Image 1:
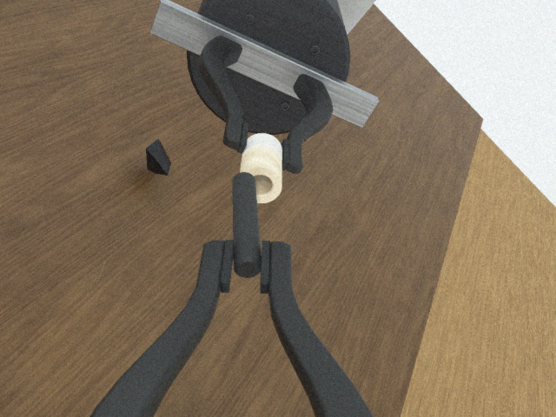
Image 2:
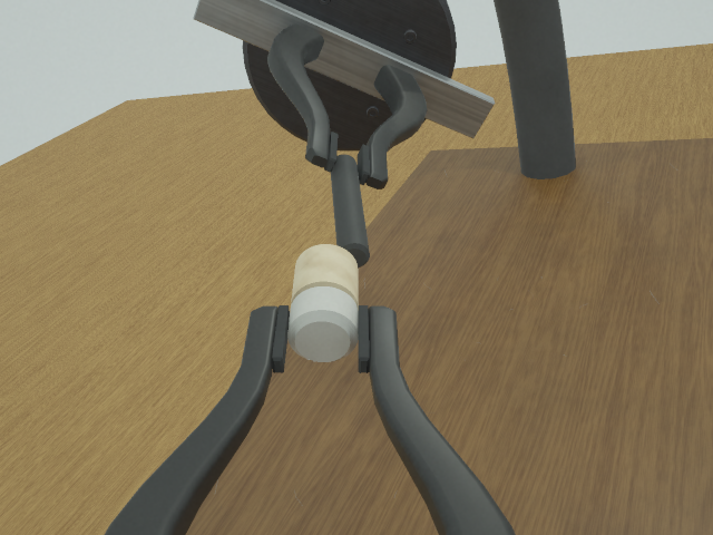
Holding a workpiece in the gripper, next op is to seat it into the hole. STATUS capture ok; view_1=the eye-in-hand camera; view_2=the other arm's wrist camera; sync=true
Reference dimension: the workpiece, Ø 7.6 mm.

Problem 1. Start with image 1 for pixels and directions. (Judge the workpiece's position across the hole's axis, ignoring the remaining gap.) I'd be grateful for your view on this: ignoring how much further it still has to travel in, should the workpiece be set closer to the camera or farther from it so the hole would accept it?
farther
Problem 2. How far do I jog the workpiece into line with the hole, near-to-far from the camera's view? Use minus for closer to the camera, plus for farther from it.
+3.5 mm
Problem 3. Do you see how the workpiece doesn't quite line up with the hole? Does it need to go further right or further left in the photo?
It needs to go further right.
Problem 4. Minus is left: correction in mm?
5.6 mm
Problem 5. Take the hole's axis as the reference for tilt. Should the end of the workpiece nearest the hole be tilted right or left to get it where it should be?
right
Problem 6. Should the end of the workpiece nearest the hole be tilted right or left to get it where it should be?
right
